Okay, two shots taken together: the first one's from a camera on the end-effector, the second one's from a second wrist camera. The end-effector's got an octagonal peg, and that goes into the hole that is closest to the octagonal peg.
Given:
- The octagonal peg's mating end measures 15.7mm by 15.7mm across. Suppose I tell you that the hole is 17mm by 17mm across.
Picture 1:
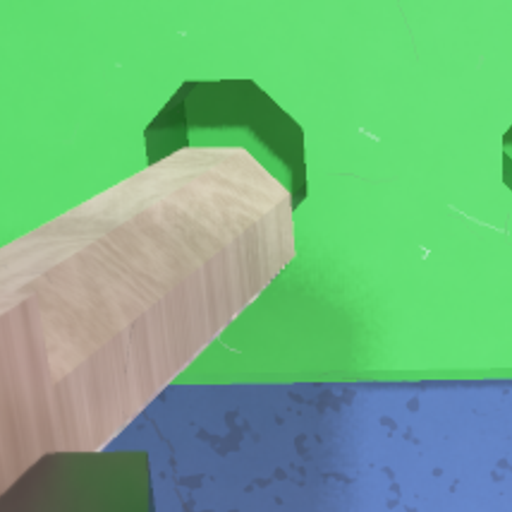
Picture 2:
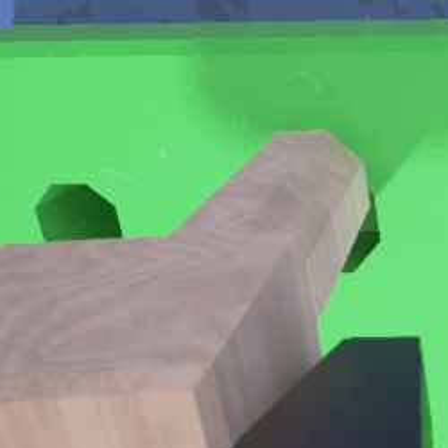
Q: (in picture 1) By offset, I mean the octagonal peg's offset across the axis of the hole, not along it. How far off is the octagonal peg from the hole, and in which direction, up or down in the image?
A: 5.7 mm down
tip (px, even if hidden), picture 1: (223, 222)
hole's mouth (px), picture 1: (226, 163)
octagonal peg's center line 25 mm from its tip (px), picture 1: (143, 282)
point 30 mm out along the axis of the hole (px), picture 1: (173, 224)
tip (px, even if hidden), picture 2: (311, 185)
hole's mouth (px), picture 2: (320, 219)
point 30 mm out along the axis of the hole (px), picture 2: (249, 283)
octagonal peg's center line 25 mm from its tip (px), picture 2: (279, 230)
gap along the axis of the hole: 2.5 mm
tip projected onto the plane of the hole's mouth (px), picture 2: (317, 181)
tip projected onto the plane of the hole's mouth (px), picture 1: (227, 216)
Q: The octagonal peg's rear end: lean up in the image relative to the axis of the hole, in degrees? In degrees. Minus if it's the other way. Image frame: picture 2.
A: 0.4
